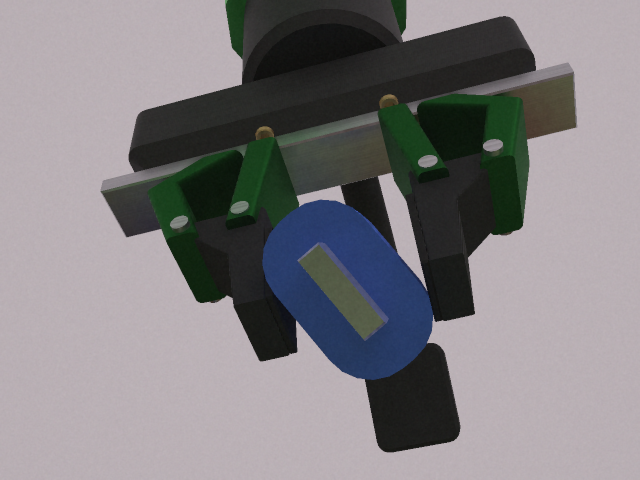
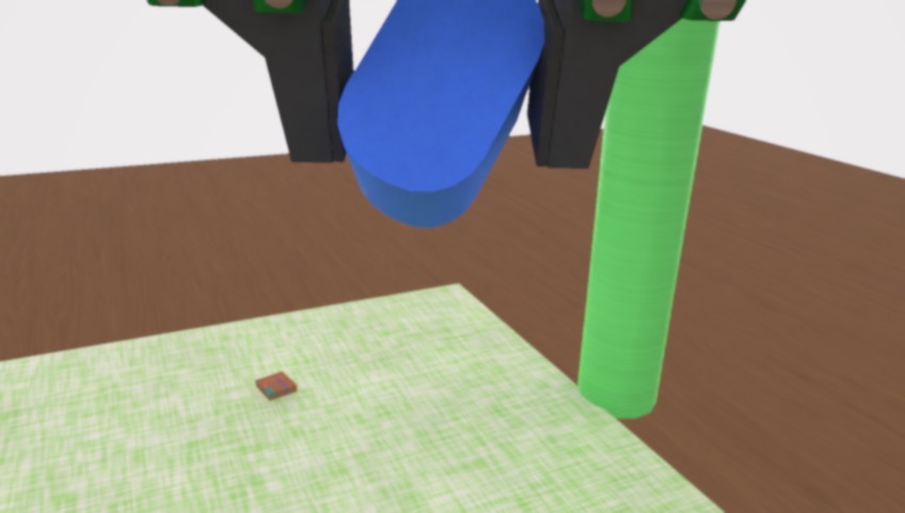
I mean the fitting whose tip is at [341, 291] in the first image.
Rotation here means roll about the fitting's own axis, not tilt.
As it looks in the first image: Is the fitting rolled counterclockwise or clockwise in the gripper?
counterclockwise
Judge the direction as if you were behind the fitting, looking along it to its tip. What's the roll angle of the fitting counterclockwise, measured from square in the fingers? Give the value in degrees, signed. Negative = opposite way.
-27
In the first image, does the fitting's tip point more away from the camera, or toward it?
toward
